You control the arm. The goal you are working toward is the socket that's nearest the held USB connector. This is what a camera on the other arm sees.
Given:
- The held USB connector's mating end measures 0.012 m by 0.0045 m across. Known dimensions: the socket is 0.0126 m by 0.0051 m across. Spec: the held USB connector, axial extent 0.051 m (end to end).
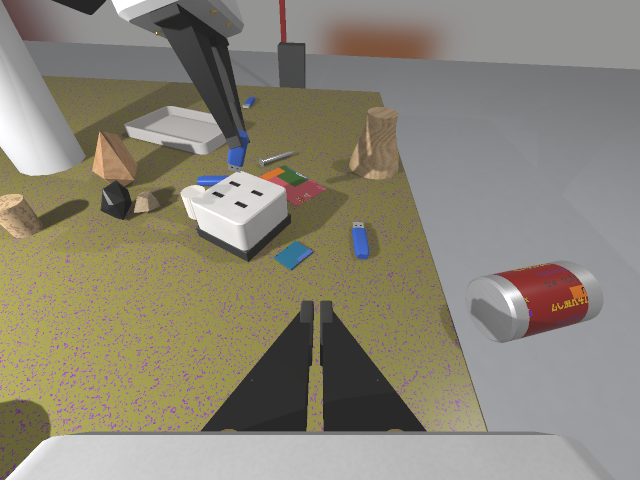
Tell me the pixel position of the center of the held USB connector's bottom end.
[234, 169]
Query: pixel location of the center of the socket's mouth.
[234, 183]
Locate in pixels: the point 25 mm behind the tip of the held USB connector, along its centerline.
[237, 153]
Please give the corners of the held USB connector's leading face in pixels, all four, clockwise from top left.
[228, 166], [241, 169], [240, 173], [227, 169]
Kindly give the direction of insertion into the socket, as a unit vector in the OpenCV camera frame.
[-0.03, 0.73, 0.69]
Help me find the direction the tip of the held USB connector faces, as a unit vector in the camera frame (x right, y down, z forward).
[-0.35, 0.39, 0.85]
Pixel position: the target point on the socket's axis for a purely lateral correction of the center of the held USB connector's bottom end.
[231, 168]
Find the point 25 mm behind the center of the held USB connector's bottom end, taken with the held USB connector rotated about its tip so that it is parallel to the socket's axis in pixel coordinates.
[229, 145]
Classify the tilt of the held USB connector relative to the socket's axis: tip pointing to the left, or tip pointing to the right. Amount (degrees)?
12° left
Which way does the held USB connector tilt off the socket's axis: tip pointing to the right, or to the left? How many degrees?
12° left
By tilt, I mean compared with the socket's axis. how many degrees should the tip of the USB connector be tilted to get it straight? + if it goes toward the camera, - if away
+26°
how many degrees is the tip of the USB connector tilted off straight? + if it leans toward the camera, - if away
-26°
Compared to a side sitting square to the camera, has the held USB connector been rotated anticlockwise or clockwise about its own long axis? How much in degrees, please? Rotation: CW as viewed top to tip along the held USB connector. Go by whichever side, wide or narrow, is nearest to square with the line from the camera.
Hard to tell from this view: somewhere between 20° clockwise and 18° anticlockwise. A closer look or another angle would help.
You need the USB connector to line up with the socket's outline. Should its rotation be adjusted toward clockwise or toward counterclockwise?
It should be adjusted toward clockwise.
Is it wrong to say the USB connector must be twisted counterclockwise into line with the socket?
Yes
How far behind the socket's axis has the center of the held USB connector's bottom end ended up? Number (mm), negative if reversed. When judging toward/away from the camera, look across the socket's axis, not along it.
-2.6
